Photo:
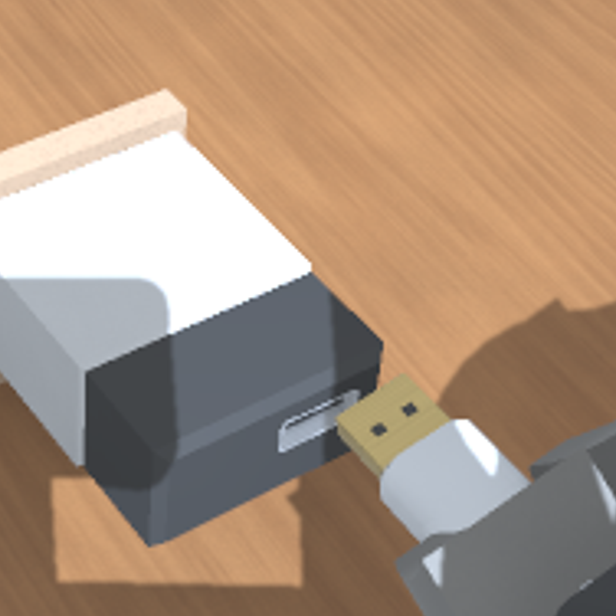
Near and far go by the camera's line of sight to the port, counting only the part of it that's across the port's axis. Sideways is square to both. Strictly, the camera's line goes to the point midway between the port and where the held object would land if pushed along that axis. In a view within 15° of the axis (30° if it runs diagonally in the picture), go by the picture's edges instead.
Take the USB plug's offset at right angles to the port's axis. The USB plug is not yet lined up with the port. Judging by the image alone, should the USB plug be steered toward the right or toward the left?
Toward the left
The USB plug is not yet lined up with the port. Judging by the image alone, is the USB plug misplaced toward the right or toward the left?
Toward the right
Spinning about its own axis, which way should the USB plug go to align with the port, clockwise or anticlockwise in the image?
It should go clockwise.
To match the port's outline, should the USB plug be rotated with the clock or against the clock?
with
